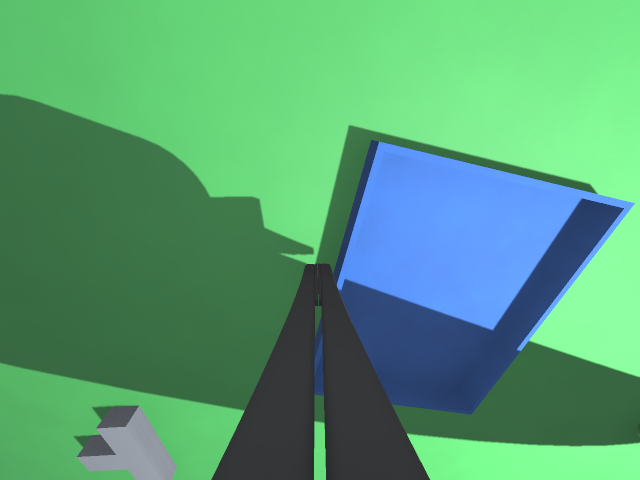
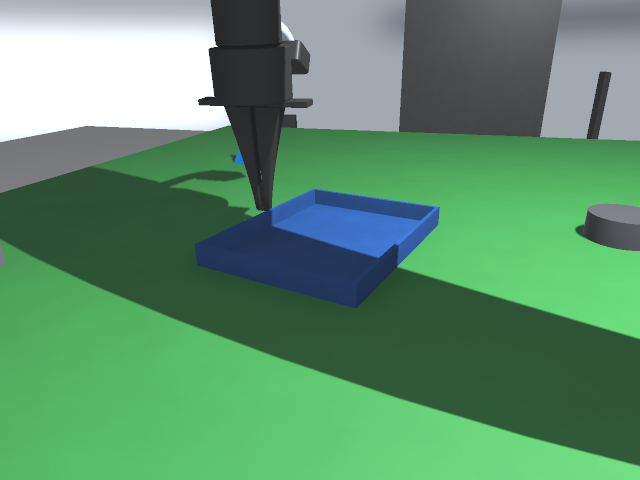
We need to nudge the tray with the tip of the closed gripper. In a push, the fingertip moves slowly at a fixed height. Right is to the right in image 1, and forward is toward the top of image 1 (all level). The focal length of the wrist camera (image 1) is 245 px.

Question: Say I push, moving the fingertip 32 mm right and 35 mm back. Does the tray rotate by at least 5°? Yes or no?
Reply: Yes

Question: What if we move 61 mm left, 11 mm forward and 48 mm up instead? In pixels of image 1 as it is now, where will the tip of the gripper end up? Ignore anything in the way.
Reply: (188, 298)
